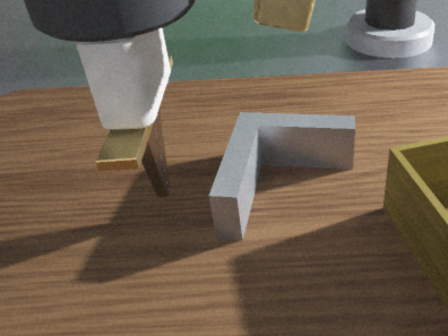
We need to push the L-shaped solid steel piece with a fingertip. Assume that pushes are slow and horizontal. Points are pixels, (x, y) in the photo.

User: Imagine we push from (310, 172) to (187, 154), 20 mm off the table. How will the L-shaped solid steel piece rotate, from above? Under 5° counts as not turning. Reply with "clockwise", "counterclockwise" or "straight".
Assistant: clockwise
